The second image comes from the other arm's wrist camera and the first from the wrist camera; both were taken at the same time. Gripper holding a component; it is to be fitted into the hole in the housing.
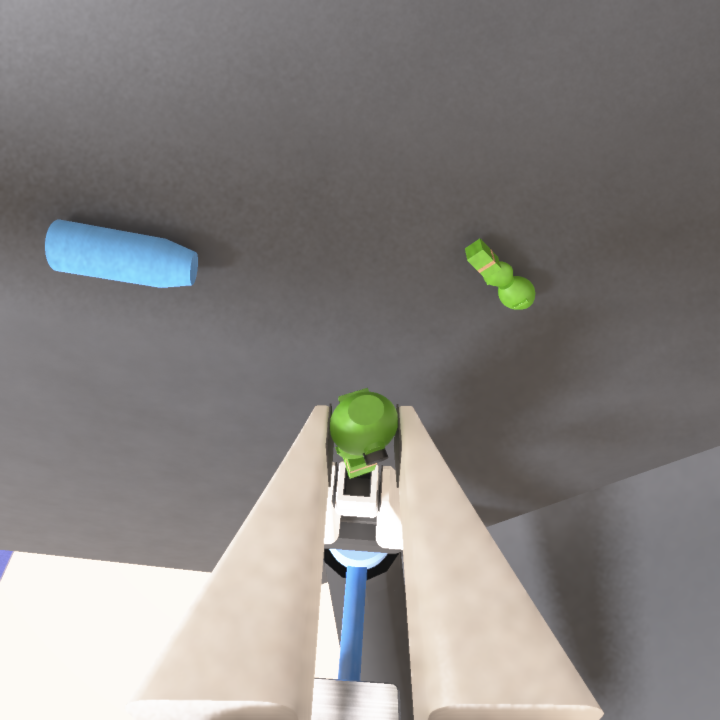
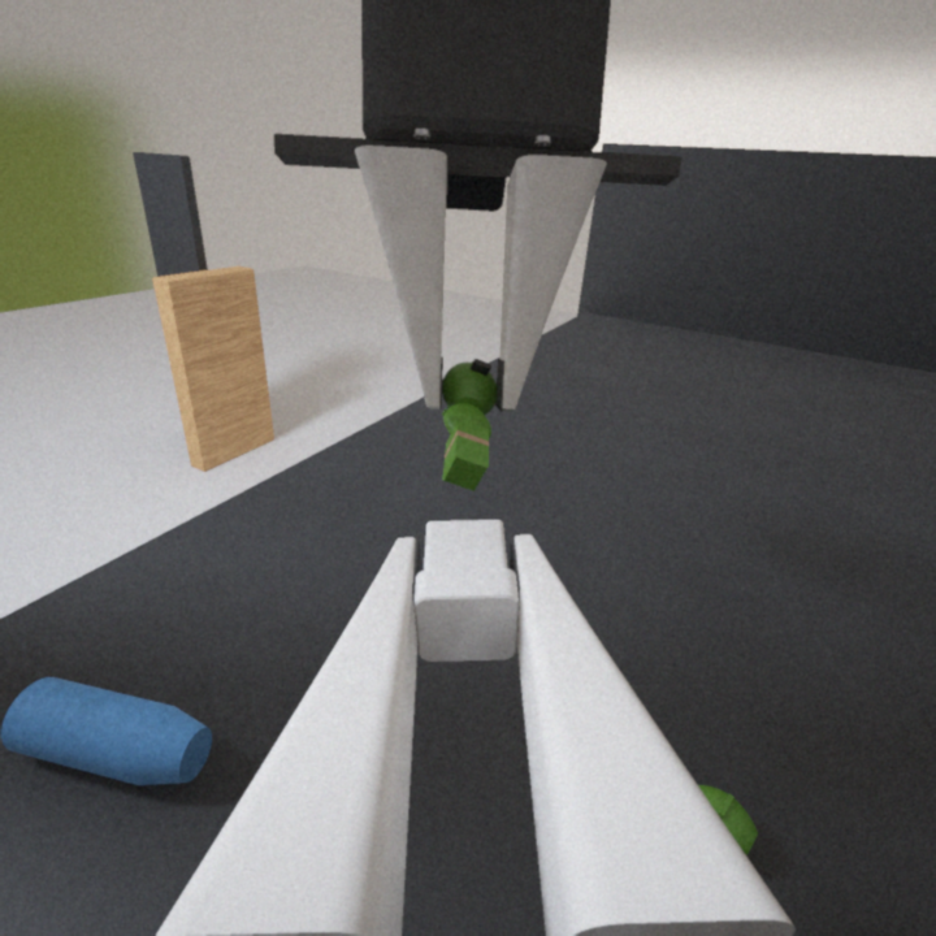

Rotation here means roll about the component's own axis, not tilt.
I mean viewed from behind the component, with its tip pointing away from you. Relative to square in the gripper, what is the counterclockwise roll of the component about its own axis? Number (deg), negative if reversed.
20
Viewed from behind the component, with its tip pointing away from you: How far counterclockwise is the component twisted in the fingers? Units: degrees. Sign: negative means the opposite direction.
20
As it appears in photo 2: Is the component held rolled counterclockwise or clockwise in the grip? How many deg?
clockwise, 20 degrees
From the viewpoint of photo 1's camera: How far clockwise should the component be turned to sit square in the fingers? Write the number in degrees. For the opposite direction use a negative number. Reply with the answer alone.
20
